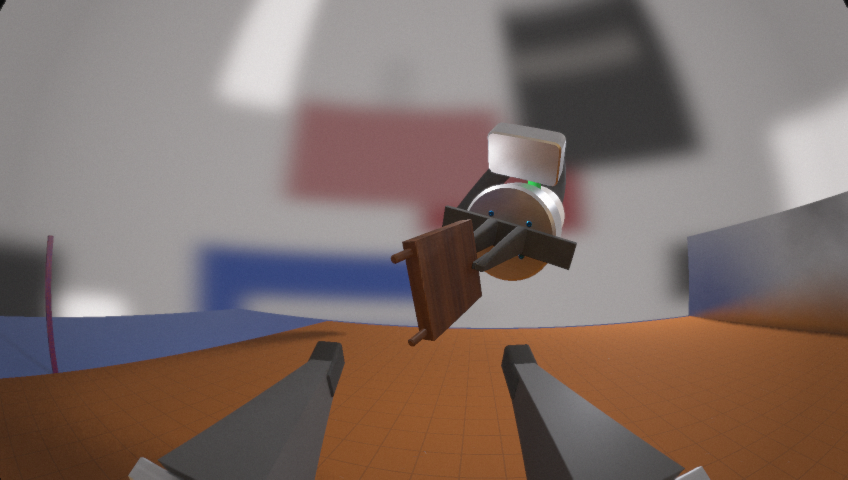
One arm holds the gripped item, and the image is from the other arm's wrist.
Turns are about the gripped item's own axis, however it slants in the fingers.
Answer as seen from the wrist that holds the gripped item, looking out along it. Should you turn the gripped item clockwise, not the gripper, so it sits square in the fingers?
No

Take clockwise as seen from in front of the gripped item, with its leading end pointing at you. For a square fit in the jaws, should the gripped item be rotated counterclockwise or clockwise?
Clockwise

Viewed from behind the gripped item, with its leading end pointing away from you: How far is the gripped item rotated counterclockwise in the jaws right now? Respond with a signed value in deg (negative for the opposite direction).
-20.2

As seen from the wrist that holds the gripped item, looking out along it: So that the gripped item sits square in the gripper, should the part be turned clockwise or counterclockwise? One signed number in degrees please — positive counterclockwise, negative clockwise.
20.2
